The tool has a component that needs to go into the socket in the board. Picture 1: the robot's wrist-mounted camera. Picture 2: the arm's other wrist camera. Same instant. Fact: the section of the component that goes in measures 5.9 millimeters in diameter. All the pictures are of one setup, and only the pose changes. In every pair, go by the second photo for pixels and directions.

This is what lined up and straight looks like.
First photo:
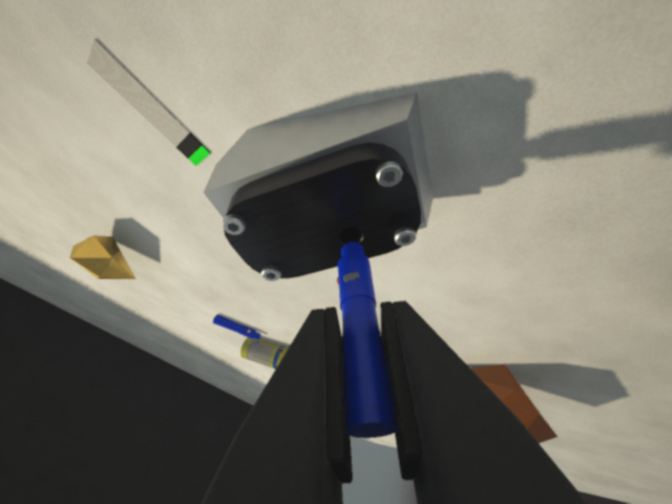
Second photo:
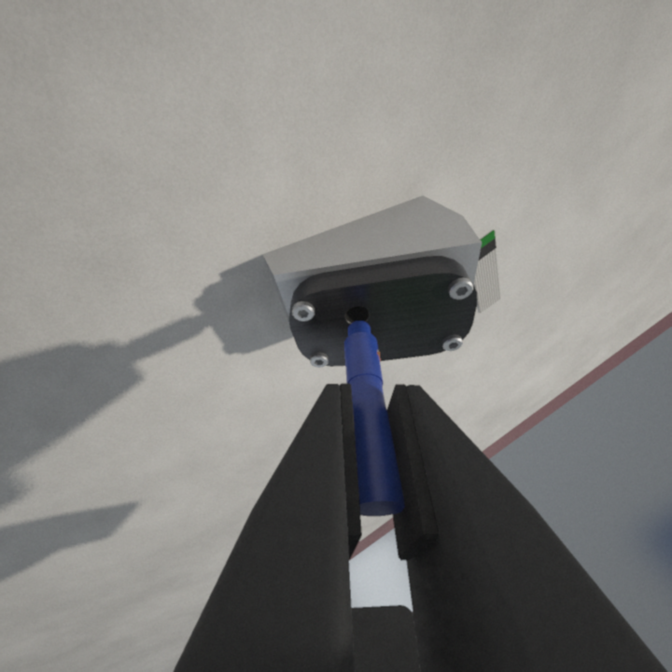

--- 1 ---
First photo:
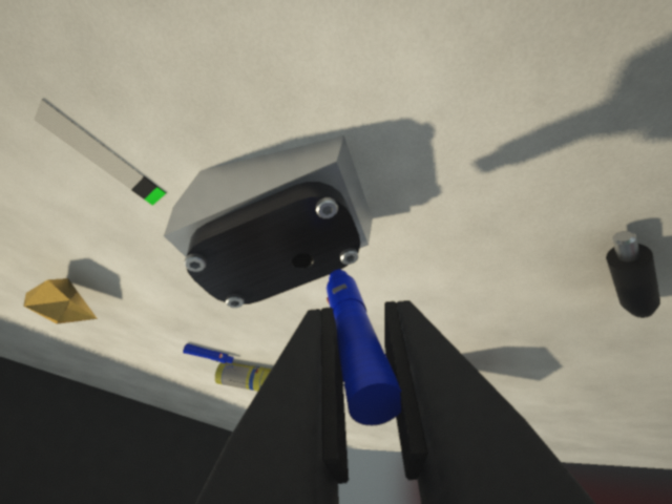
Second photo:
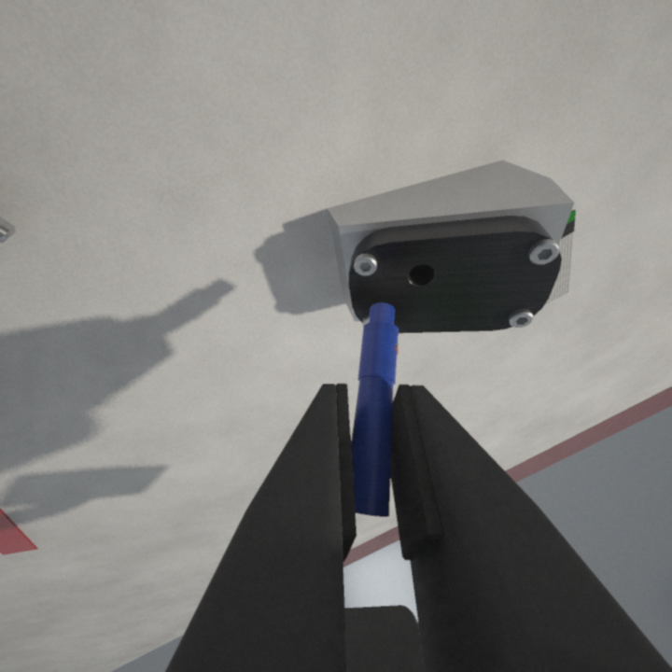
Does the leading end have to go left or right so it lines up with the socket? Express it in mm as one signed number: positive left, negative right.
-9.9
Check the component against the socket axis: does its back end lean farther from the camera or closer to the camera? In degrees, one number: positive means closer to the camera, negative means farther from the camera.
-21
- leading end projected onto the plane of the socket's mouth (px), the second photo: [383, 278]

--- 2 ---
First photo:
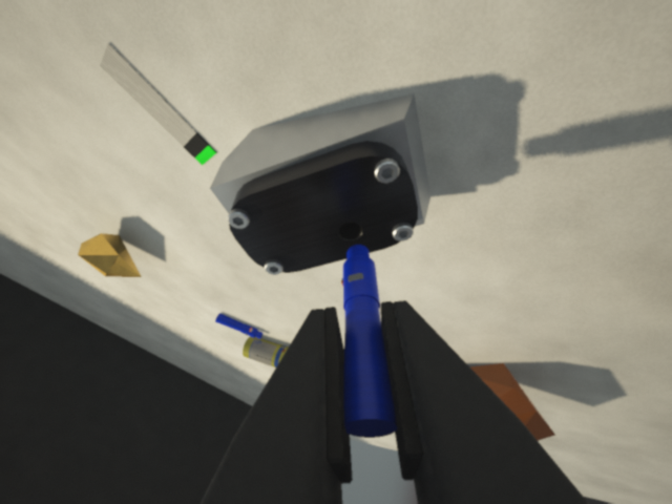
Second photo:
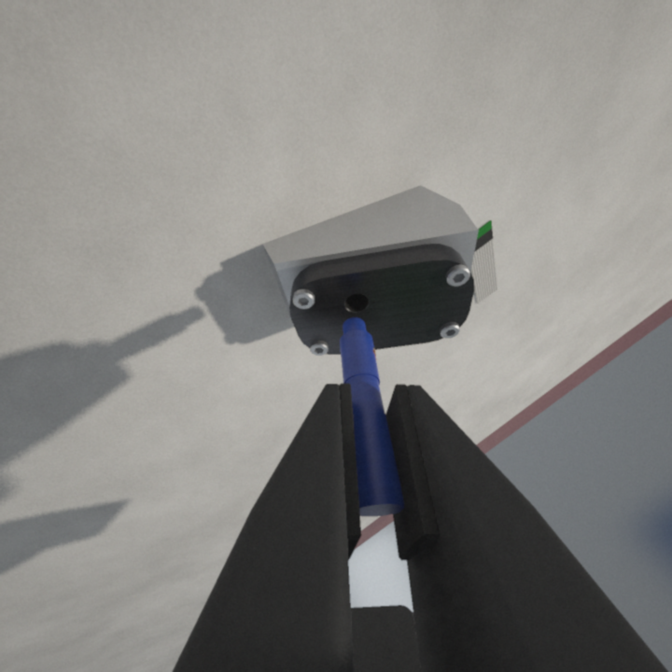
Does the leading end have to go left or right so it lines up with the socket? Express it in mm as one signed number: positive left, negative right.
-1.5
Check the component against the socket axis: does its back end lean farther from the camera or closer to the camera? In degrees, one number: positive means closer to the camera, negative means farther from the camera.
-3
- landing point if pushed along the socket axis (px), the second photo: [351, 303]

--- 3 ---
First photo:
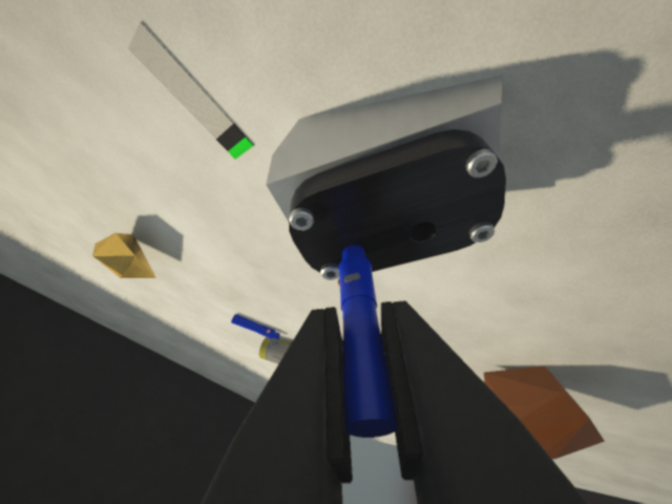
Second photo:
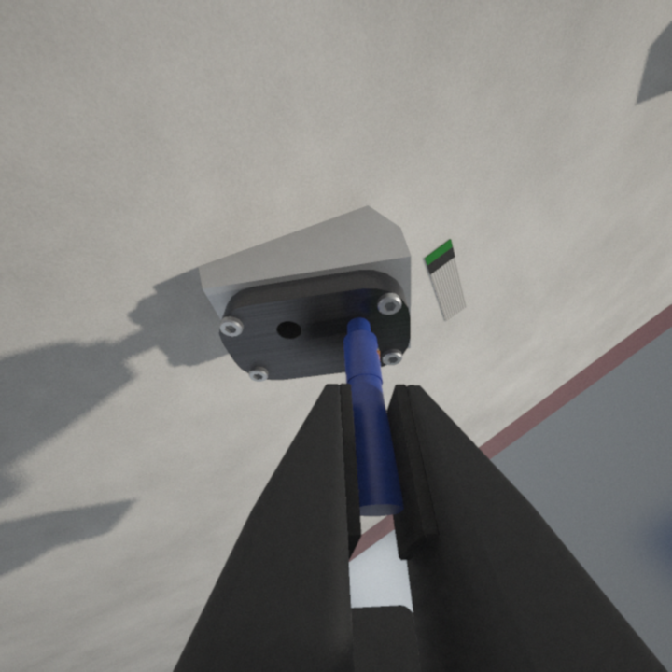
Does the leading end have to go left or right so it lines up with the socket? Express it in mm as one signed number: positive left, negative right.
18.6
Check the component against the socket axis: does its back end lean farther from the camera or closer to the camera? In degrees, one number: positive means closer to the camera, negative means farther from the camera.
-3
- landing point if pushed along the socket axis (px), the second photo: [358, 322]
